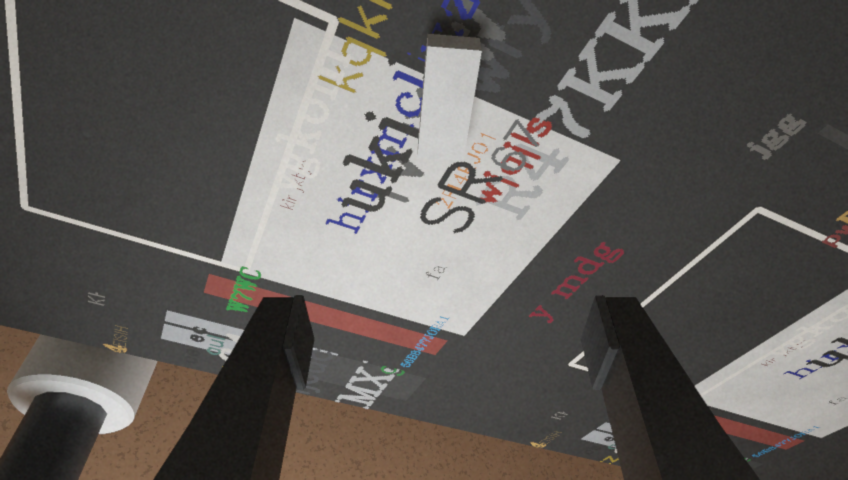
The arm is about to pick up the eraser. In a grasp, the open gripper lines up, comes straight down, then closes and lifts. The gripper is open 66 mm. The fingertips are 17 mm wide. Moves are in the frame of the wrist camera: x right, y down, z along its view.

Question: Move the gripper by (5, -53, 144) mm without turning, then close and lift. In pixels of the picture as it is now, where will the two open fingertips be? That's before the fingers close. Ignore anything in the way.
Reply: (380, 172) and (511, 171)

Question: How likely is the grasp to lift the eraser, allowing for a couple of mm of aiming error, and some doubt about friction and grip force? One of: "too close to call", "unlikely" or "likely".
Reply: unlikely
